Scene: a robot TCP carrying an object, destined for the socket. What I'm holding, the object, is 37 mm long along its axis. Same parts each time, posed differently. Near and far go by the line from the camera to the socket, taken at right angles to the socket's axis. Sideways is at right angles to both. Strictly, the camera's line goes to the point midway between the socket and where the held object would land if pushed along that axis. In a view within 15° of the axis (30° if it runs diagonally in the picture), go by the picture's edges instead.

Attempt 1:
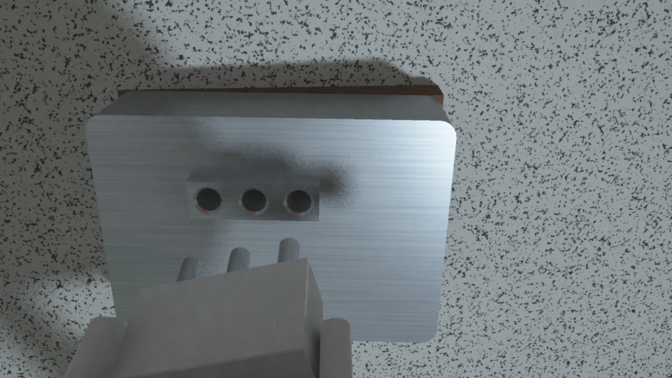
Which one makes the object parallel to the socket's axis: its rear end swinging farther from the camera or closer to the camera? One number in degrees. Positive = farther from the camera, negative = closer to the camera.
-9
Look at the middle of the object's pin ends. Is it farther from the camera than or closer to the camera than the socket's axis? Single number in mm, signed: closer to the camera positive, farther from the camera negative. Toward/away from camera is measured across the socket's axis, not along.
-4.1
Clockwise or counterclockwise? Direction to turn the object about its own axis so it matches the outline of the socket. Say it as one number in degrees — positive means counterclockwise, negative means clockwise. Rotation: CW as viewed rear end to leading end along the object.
-14
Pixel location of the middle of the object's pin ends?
[240, 255]
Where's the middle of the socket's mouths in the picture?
[253, 201]
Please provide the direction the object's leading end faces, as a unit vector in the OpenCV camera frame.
[0.00, -0.55, 0.83]

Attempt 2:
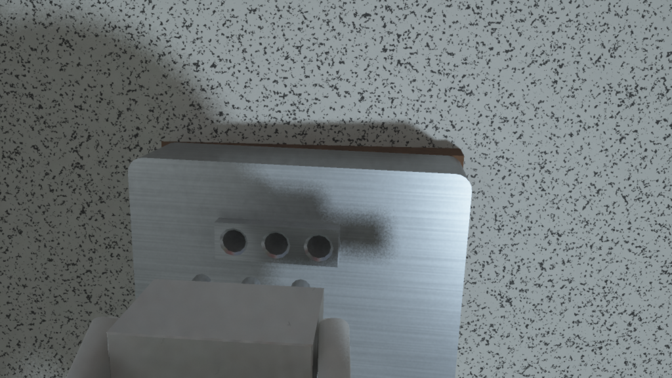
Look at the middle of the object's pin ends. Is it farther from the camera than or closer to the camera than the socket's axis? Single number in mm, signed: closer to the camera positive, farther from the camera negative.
-2.3
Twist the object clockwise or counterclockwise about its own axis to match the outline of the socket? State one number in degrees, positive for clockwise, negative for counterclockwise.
0
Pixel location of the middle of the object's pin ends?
[251, 285]
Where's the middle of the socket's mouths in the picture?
[275, 244]
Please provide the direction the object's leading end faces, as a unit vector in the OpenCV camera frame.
[0.07, -0.25, 0.97]

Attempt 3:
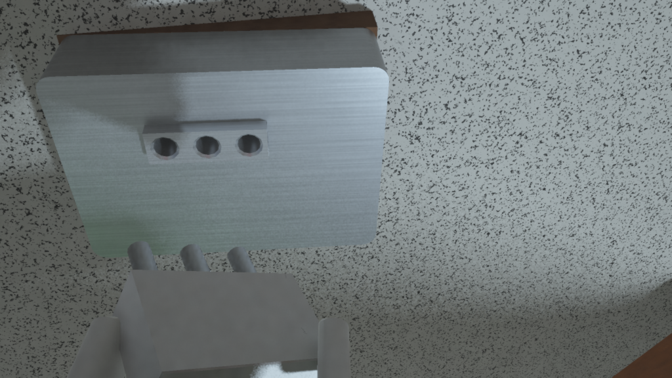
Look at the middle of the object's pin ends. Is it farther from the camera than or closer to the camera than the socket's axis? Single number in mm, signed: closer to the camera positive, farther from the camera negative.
2.6
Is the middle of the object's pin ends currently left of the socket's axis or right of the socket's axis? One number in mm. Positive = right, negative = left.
-0.7
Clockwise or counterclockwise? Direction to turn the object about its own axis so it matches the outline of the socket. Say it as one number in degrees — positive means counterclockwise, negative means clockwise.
28
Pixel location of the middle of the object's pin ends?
[190, 251]
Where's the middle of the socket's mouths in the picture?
[207, 147]
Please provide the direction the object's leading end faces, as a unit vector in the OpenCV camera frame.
[-0.44, -0.60, 0.67]

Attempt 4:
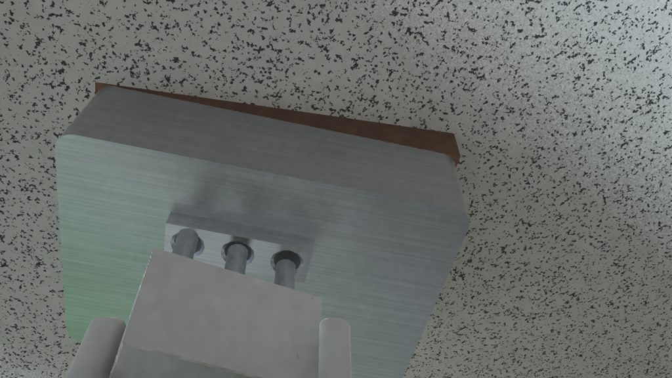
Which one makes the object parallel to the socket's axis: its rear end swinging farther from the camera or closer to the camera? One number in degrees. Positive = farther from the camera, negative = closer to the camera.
-1
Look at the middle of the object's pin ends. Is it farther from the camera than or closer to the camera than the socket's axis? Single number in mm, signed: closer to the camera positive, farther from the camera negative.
2.6
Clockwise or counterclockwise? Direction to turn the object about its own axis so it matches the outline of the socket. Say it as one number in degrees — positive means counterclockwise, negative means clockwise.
12
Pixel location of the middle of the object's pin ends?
[237, 251]
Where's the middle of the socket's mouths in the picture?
[237, 254]
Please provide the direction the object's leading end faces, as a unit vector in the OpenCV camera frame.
[-0.02, -0.59, 0.81]

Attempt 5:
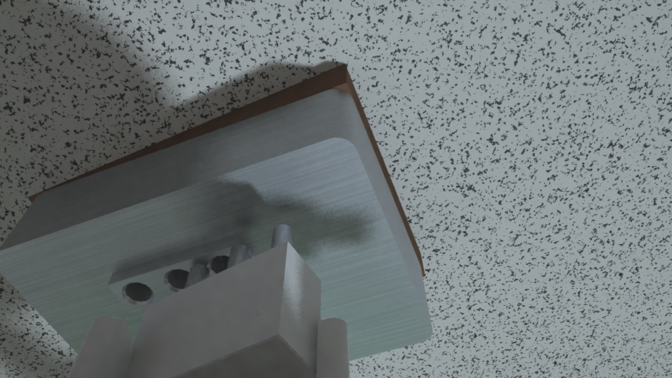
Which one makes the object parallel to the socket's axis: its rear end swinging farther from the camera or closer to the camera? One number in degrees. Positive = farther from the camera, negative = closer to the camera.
-1
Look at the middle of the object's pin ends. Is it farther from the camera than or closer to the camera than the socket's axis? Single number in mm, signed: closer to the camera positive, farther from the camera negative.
14.6
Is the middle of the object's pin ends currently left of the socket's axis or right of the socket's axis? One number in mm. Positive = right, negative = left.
12.1
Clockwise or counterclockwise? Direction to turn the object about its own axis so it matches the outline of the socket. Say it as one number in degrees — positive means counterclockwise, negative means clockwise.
-9
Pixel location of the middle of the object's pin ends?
[240, 252]
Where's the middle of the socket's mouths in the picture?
[180, 281]
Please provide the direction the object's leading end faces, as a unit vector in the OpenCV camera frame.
[0.00, -0.58, 0.81]

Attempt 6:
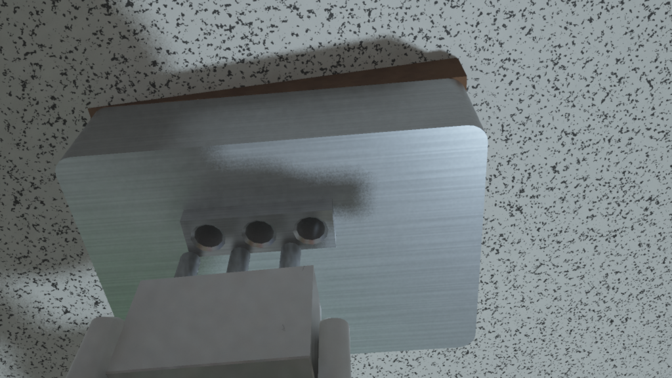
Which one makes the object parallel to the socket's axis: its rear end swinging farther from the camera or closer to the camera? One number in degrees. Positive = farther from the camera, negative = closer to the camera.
0
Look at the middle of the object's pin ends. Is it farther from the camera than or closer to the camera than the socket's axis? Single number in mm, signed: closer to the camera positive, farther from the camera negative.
-6.2
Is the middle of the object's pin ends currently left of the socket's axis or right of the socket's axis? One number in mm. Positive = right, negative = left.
-3.4
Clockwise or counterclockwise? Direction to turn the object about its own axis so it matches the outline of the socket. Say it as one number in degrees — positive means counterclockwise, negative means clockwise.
-2
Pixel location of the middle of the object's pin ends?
[240, 255]
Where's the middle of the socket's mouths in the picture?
[259, 234]
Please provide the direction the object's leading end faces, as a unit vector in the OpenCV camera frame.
[0.00, -0.55, 0.83]

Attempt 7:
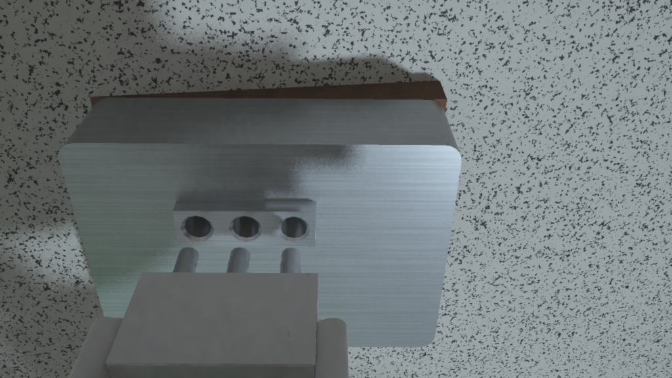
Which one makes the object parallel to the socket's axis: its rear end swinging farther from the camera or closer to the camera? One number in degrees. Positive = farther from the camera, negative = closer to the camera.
0
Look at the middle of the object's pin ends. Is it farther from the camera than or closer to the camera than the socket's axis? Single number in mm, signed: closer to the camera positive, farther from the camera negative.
0.0
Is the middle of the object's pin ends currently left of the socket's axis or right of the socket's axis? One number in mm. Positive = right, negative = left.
0.0
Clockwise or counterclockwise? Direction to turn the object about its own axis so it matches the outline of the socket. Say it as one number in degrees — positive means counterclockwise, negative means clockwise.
0
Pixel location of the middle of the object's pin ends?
[240, 255]
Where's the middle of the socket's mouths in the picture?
[245, 229]
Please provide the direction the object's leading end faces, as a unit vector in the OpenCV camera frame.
[0.00, -0.55, 0.83]

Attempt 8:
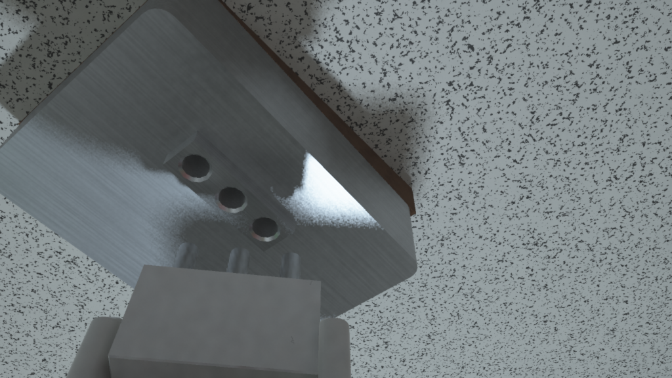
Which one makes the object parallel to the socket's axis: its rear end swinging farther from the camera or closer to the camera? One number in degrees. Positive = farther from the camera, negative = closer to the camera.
3
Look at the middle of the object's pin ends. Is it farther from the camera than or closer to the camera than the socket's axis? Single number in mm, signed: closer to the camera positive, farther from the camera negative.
-5.8
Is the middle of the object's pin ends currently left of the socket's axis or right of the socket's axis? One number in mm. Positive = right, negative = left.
5.1
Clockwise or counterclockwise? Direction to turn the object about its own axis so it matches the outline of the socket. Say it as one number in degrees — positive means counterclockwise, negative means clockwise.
-44
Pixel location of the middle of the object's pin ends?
[240, 255]
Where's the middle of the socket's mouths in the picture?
[231, 199]
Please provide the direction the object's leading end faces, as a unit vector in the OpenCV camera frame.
[0.00, -0.55, 0.83]
